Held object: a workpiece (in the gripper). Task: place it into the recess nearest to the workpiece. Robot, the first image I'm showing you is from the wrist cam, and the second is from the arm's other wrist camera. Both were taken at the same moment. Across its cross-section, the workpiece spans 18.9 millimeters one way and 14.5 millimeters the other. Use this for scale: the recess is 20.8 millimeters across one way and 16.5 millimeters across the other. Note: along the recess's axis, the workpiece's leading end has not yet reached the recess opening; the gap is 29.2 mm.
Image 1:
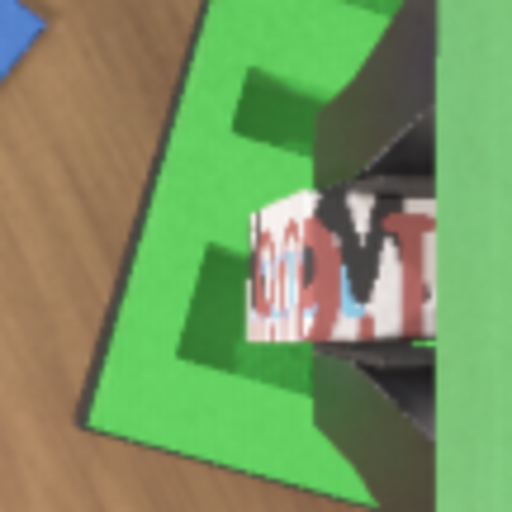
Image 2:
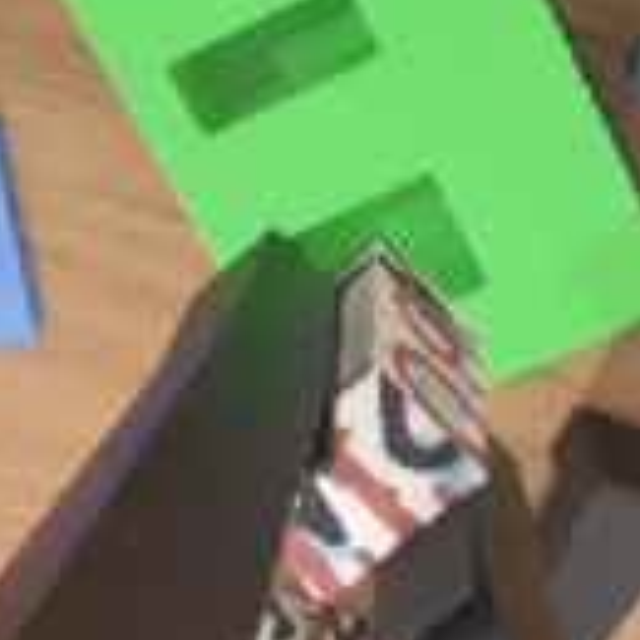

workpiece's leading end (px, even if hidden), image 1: (326, 279)
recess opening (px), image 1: (263, 320)
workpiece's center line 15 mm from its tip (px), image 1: (359, 273)
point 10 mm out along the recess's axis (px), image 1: (279, 318)
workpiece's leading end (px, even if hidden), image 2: (359, 337)
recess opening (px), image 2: (382, 264)
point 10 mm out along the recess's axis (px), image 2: (380, 298)
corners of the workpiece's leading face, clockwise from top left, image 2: (252, 346), (379, 238), (467, 328), (340, 431)
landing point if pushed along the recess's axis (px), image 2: (367, 232)
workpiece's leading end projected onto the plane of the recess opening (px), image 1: (274, 289)
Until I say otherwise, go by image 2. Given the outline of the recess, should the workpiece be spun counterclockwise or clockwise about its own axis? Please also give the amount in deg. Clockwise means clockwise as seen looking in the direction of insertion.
16.1 degrees clockwise
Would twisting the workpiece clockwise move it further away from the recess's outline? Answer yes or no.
No
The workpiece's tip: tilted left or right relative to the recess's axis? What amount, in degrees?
0.0 degrees
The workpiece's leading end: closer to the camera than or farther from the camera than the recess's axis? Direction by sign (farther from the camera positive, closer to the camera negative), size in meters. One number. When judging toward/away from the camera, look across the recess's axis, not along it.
-0.0039
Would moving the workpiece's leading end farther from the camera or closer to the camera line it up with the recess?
farther
